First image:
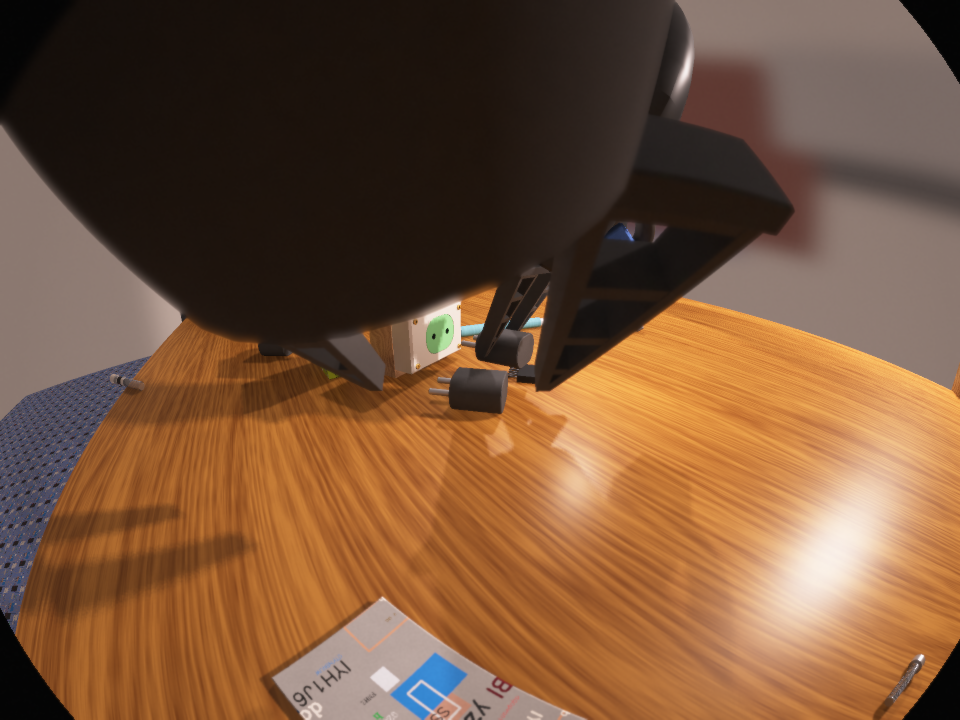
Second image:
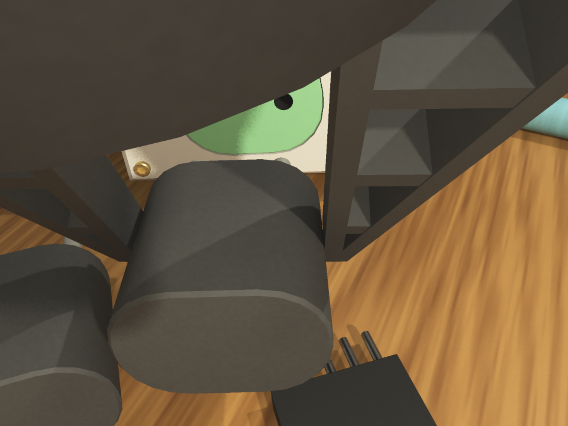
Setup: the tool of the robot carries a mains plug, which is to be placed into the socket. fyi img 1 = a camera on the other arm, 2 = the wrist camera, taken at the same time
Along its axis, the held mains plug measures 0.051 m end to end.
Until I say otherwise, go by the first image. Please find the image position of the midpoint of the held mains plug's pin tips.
(468, 340)
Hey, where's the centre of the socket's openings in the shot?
(440, 333)
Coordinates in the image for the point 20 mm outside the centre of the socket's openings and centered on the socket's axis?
(460, 337)
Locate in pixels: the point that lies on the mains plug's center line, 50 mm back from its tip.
(525, 350)
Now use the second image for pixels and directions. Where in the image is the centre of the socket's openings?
(247, 103)
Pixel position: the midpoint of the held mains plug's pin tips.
(239, 165)
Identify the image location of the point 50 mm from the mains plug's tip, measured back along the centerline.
(221, 344)
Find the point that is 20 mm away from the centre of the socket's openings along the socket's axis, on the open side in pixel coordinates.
(241, 142)
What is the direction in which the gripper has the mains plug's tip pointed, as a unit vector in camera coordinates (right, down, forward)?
[-0.01, -0.62, 0.78]
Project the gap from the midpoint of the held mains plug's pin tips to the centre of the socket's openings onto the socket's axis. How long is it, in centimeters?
2.8 cm
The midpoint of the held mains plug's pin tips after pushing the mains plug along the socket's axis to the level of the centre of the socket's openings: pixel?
(248, 107)
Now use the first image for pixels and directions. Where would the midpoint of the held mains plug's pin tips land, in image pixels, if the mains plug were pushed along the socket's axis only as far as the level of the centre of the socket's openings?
(440, 335)
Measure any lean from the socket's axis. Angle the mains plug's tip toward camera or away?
away
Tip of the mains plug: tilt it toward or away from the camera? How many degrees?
Away, 2°
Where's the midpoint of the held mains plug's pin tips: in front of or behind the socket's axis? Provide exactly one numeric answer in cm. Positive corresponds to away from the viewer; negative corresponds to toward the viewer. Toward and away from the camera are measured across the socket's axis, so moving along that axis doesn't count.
0.0
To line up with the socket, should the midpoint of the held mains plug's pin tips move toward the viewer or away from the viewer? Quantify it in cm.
0.0 cm
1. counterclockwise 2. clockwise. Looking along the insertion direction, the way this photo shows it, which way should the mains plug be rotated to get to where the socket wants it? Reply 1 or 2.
1
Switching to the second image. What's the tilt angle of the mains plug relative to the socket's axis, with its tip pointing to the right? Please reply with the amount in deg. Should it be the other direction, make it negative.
-2
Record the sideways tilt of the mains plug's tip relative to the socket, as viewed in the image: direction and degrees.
Left, 2°
